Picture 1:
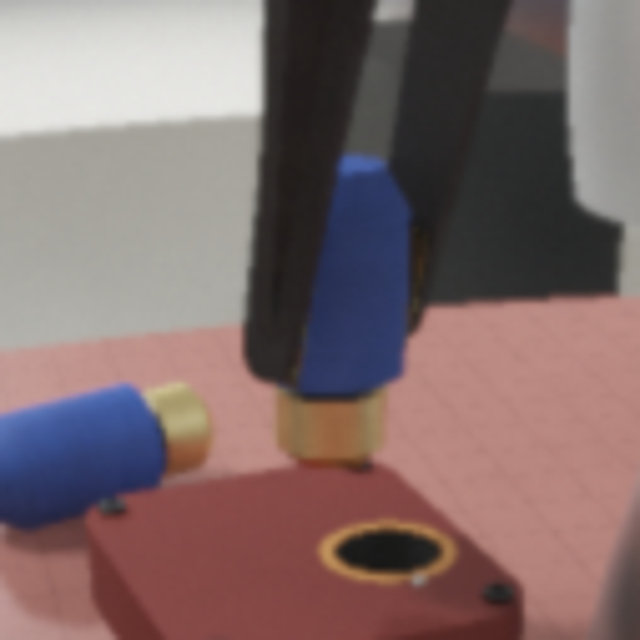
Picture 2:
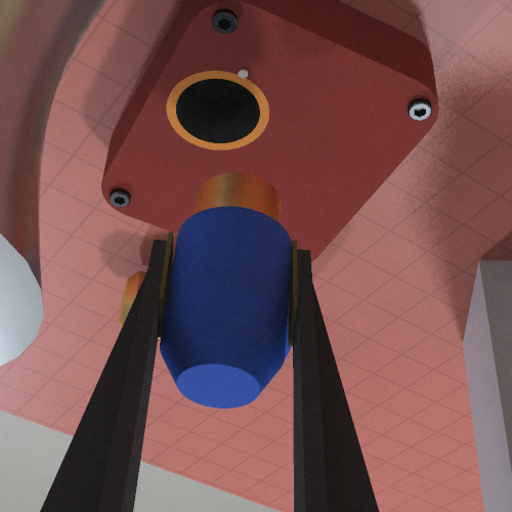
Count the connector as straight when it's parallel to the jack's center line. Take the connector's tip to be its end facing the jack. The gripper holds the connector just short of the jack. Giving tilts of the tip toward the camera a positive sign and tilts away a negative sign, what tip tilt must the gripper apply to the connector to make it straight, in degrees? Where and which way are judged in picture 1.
-3°

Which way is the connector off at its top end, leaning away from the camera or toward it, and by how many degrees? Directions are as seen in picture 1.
Away from the camera, 3°

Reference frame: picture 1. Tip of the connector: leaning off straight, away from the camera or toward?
Toward

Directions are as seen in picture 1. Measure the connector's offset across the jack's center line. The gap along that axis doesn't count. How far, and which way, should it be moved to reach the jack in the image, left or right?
9 mm right
